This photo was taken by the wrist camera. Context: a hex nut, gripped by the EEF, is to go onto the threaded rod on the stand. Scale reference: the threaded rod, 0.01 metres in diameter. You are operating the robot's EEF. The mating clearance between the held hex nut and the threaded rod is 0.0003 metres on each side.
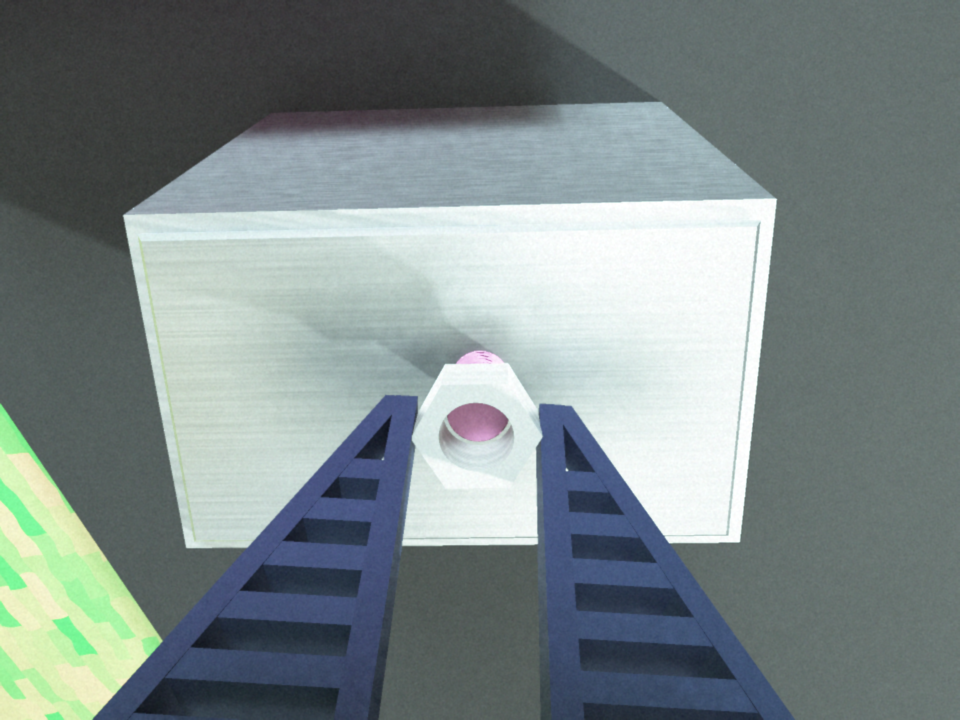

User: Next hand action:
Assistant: It's lined up and straight, so guide it straight on.
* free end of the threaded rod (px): (478, 413)
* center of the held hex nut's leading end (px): (478, 413)
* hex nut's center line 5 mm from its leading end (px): (477, 427)
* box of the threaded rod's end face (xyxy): [446, 384, 509, 442]
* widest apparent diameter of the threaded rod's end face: 63 px
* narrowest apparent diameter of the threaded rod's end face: 58 px
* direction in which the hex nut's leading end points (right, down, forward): [0.03, -0.33, 0.94]

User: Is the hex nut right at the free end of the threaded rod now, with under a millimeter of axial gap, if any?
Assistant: yes
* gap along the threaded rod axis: 0 mm
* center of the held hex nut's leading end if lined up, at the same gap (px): (478, 414)
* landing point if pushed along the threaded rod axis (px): (478, 412)
